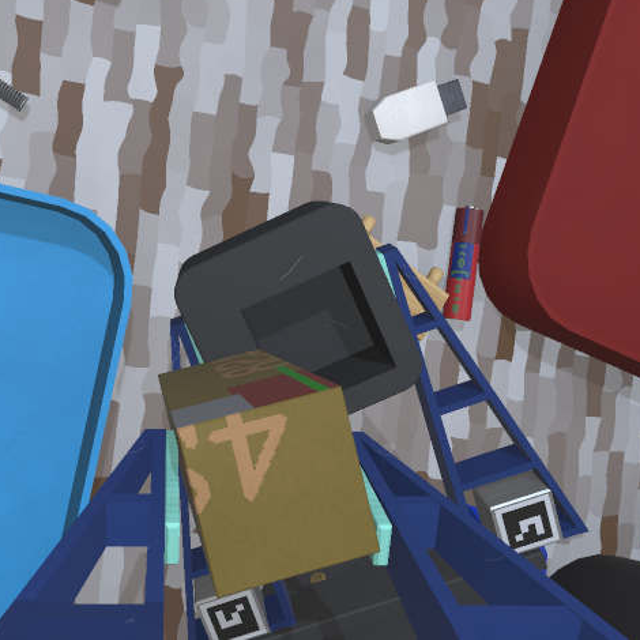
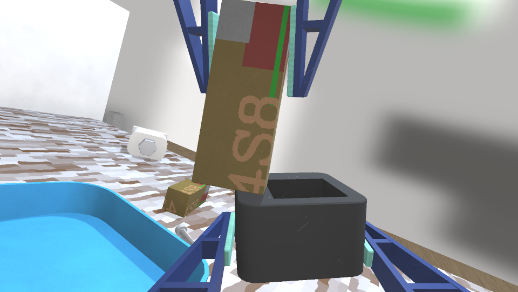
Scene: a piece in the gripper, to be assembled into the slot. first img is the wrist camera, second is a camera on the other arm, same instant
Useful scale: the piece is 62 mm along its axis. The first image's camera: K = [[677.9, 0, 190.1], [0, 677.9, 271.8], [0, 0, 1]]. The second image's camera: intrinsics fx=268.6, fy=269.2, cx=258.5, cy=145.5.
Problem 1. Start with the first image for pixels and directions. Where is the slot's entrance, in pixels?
(318, 339)
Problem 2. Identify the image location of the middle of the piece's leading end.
(220, 412)
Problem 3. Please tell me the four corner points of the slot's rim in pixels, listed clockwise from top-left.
(240, 310), (349, 260), (396, 367), (288, 414)
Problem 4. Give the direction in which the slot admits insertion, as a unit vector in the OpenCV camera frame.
[0.02, -0.13, 0.99]
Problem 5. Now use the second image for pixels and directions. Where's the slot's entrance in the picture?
(301, 187)
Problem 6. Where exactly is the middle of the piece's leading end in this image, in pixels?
(233, 184)
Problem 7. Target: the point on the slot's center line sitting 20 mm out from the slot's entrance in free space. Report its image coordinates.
(302, 138)
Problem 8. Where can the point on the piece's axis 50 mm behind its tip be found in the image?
(255, 51)
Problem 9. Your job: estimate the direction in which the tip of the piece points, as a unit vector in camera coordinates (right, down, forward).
[-0.17, 0.99, 0.00]
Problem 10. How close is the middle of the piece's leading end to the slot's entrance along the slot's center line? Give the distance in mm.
3.5 mm
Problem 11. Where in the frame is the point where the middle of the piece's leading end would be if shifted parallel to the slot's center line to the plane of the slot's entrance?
(233, 193)
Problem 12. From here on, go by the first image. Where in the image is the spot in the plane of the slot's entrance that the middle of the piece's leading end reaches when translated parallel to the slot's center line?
(220, 407)
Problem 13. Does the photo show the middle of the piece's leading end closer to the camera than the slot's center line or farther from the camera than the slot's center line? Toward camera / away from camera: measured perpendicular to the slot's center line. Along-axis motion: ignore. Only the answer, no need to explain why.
farther
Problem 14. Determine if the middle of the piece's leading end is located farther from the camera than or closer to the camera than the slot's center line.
farther
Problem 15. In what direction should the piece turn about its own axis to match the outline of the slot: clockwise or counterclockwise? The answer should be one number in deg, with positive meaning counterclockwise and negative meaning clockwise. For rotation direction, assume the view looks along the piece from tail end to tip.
12
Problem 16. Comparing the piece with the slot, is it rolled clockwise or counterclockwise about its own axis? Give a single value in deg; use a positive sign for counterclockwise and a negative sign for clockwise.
-12
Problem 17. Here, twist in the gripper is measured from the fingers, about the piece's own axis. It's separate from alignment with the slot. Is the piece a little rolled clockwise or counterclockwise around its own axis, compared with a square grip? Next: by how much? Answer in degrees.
counterclockwise, 15°
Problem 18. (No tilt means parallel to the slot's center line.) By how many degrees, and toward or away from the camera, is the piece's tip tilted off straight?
7 degrees, away from the camera.
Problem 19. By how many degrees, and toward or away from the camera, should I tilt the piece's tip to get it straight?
7 degrees, toward the camera.
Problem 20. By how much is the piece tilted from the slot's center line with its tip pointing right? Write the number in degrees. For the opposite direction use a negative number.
-9
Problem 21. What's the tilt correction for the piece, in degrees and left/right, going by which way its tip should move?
9° right
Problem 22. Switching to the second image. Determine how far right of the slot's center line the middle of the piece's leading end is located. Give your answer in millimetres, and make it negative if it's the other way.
-26.5
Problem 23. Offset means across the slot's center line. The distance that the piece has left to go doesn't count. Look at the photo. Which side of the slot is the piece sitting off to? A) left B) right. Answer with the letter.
A
